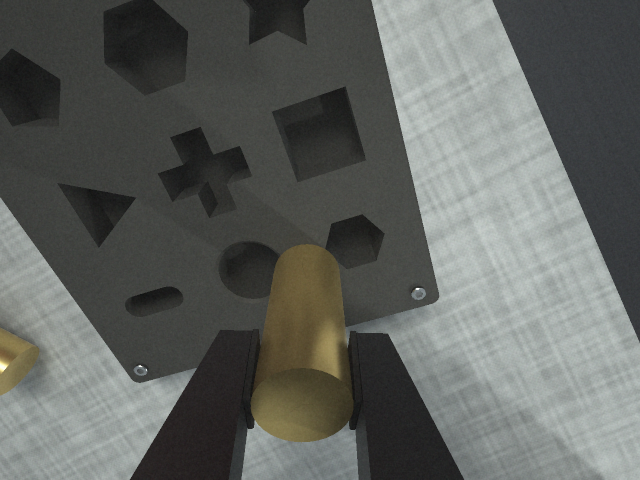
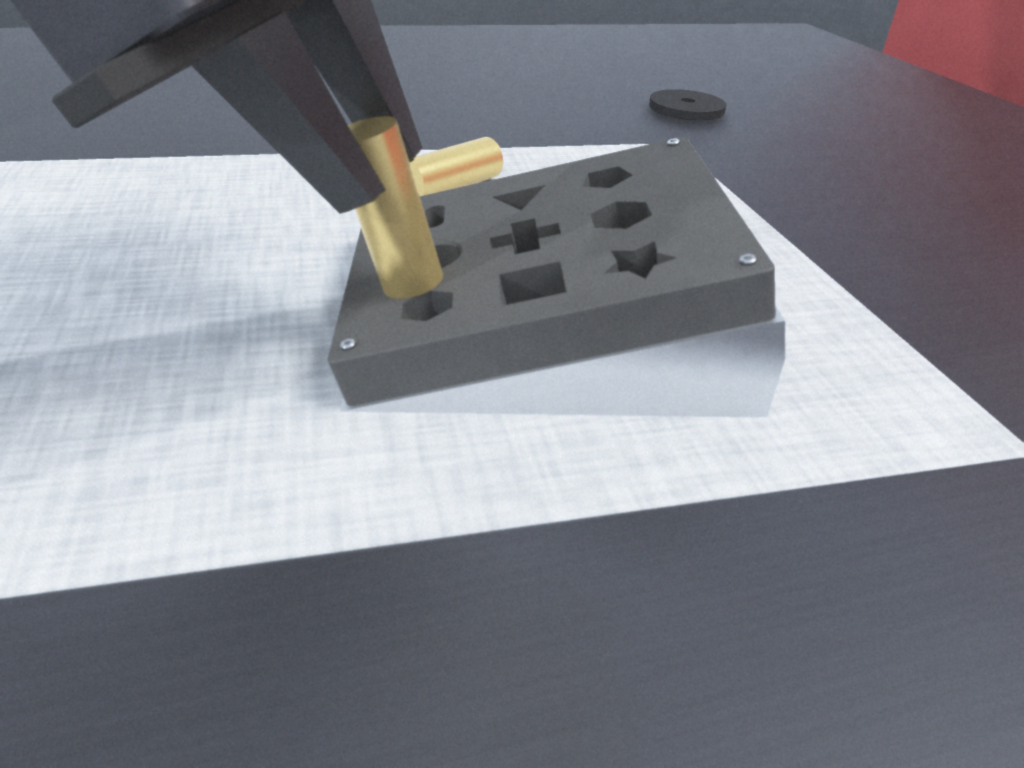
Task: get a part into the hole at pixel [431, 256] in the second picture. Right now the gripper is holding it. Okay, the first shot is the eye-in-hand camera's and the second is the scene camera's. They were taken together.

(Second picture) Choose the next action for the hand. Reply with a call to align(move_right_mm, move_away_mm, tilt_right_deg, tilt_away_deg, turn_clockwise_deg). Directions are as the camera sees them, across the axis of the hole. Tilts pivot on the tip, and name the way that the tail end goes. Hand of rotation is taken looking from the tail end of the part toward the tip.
align(7.1, 13.0, 0, 0, 0)
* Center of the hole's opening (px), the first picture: (251, 273)
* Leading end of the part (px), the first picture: (307, 273)
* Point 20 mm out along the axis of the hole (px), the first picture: (238, 319)
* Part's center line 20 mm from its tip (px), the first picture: (305, 319)
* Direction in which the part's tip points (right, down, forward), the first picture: [-0.02, -0.44, 0.90]
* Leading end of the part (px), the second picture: (413, 282)
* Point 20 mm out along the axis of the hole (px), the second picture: (411, 193)
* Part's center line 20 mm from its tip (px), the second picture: (391, 217)
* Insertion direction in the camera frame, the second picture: [0.21, 0.78, 0.58]
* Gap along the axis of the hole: 0.2 mm
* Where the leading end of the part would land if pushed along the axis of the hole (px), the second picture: (413, 282)
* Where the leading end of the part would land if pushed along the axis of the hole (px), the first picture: (307, 272)
